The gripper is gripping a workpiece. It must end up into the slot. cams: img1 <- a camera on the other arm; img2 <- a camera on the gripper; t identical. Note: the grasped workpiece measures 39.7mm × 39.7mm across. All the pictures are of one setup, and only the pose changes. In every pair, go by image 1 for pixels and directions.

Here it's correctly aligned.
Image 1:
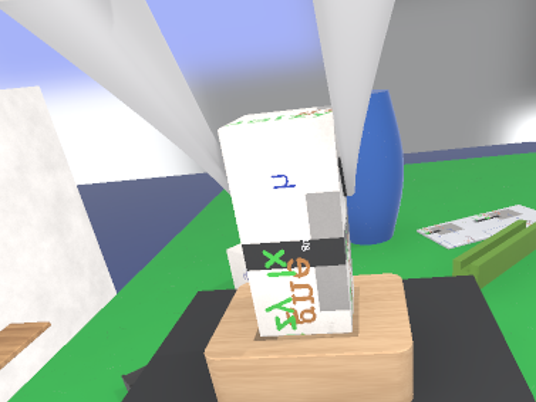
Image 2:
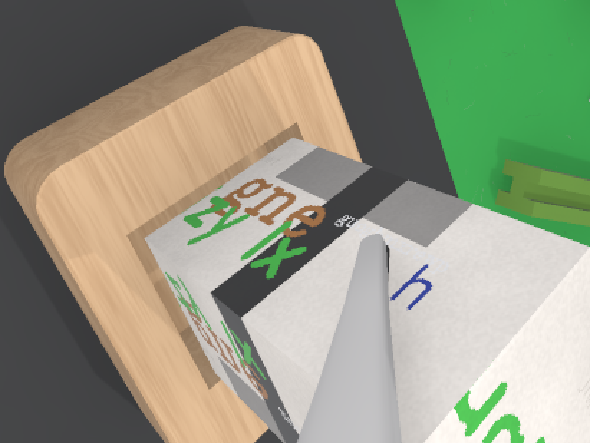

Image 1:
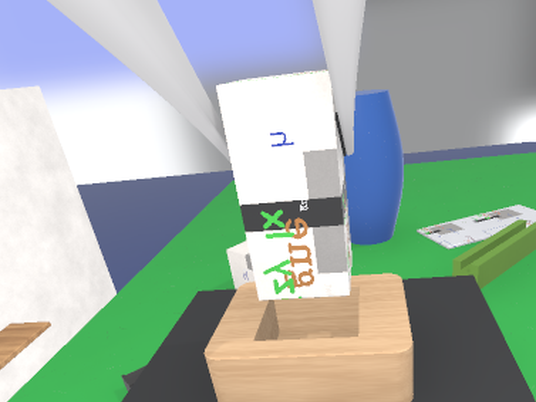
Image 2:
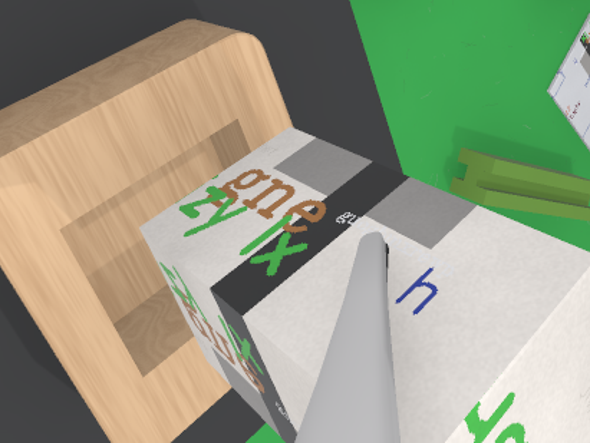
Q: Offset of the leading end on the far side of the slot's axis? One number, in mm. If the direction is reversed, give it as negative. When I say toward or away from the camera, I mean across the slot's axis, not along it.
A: 8.6
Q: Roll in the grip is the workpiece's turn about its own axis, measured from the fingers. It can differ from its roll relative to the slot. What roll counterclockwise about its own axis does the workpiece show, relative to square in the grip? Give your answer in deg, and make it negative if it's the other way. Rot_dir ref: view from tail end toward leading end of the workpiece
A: 0
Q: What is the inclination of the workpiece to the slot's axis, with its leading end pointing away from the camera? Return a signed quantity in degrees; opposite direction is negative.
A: 0
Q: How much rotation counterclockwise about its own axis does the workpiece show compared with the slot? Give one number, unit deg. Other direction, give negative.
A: 0

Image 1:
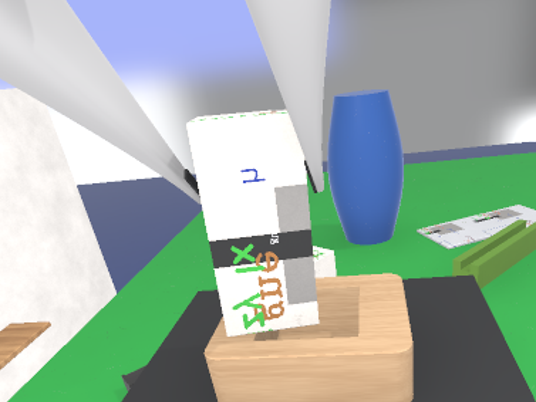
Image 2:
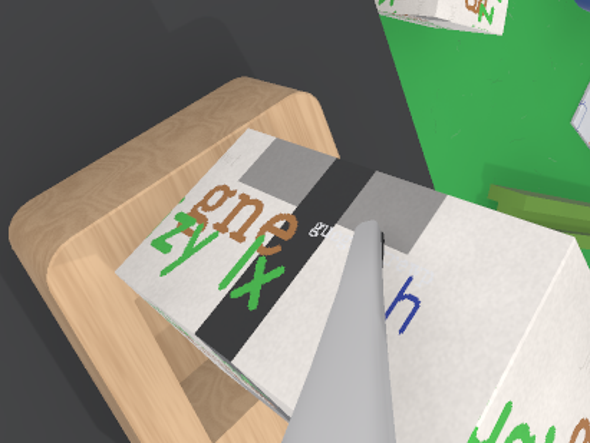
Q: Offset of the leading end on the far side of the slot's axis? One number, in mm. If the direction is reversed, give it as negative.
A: 4.5
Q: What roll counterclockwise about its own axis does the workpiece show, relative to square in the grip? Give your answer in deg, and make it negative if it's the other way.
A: 14
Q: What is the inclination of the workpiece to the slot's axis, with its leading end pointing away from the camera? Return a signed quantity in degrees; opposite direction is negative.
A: -2
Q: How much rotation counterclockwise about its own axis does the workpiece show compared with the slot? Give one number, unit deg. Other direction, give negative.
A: 14

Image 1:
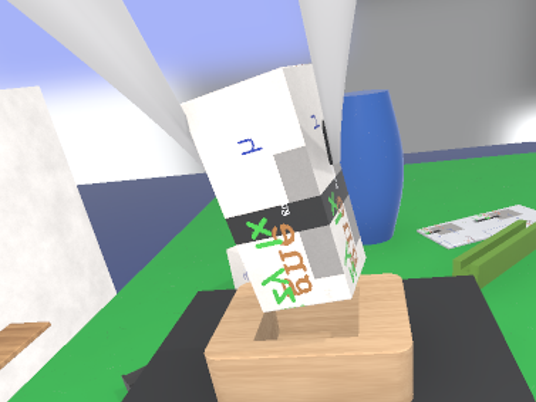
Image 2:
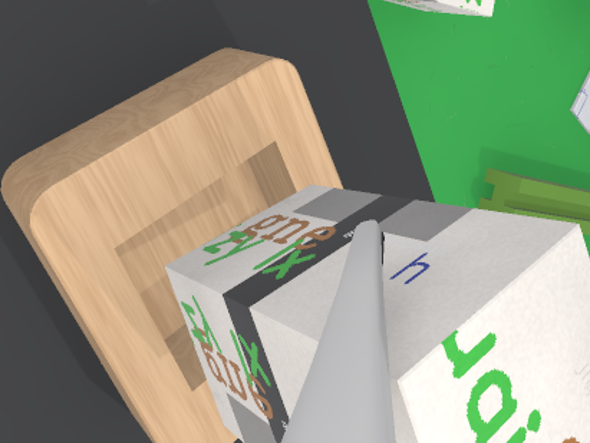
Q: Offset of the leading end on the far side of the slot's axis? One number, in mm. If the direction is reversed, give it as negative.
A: -0.9
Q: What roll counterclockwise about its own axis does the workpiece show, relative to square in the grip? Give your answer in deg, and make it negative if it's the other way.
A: -9
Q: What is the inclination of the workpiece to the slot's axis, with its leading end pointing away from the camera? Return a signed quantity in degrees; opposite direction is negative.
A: -4
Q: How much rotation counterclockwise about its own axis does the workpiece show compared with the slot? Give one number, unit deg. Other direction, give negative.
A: -8

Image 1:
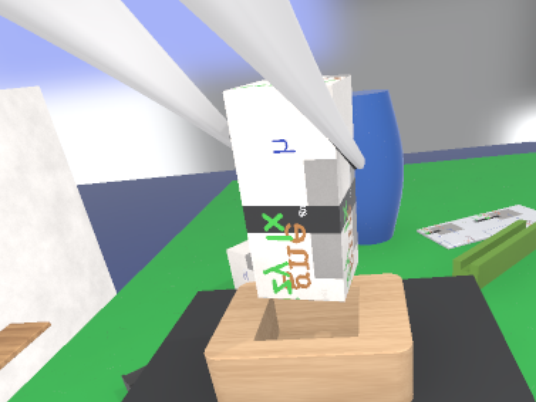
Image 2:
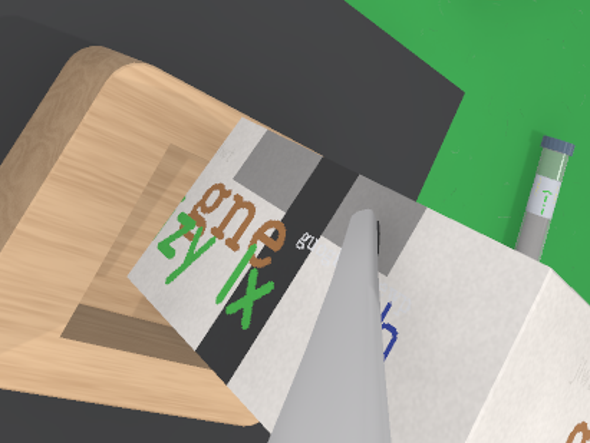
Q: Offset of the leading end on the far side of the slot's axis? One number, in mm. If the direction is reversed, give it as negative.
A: 12.1
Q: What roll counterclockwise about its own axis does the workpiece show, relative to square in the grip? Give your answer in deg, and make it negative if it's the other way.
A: 27
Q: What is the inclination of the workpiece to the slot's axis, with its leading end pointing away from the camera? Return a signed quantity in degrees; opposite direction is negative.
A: 2
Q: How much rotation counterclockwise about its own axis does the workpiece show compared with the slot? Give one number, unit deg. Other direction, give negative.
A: -8

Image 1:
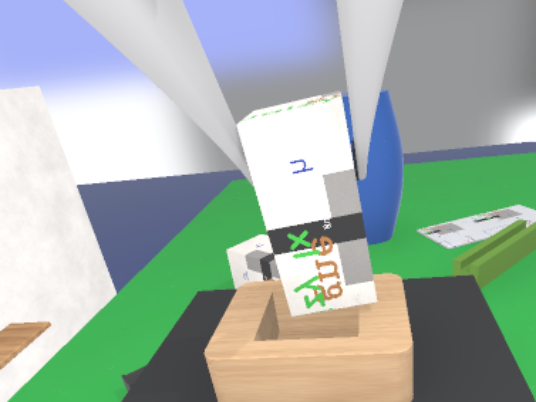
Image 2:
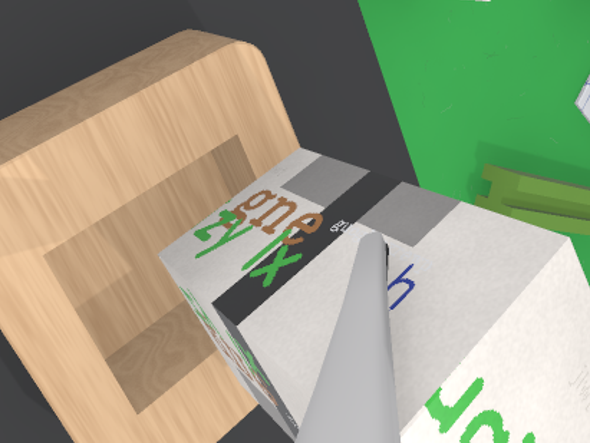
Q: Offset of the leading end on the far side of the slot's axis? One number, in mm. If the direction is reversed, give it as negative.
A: 15.0
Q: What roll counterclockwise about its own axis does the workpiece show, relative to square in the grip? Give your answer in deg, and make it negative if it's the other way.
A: 3
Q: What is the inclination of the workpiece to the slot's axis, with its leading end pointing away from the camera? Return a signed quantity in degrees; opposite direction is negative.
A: 0
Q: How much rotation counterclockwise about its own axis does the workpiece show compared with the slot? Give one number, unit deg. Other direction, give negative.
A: 3
